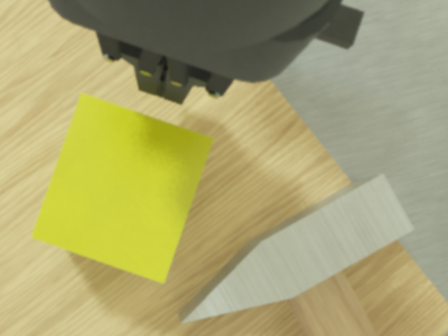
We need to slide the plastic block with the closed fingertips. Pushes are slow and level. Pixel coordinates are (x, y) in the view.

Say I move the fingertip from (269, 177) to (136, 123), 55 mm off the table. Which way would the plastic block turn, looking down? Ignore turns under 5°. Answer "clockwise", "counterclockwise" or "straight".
counterclockwise

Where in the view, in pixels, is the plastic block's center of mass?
(125, 191)
